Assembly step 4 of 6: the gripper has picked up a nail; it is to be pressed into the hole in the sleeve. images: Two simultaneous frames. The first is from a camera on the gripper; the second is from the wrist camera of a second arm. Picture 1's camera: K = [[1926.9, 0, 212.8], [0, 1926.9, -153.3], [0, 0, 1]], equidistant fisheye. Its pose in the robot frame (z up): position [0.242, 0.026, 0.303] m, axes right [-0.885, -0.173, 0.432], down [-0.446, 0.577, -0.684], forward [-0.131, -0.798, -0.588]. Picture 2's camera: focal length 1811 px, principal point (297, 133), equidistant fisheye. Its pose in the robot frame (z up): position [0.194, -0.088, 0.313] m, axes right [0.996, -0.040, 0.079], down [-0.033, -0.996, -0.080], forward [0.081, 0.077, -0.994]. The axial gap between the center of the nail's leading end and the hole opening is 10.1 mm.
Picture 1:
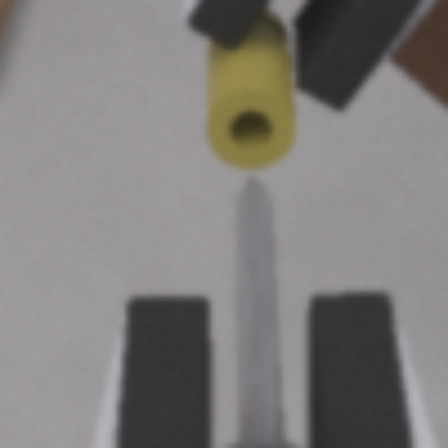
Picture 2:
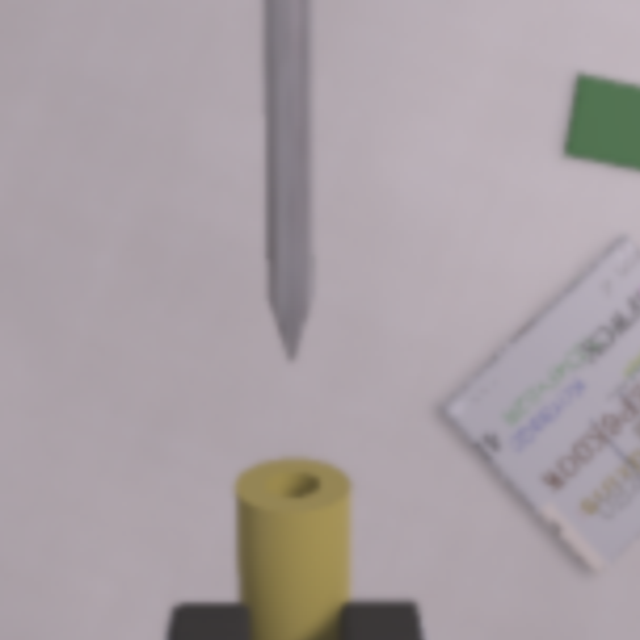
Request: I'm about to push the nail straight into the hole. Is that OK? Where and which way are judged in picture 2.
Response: Yes. It's lined up and straight, so slide it straight in.
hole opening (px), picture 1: (251, 130)
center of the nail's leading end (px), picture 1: (252, 177)
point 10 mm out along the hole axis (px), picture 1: (252, 177)
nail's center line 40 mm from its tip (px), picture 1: (260, 426)
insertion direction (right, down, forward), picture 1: [0.00, -0.29, 0.96]
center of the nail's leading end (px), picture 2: (291, 360)
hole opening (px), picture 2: (292, 484)
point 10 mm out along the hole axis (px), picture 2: (291, 361)
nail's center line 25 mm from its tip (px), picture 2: (288, 20)
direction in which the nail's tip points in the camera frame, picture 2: [0.01, 0.96, 0.29]
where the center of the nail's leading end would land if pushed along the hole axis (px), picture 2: (292, 484)
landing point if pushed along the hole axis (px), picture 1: (251, 130)
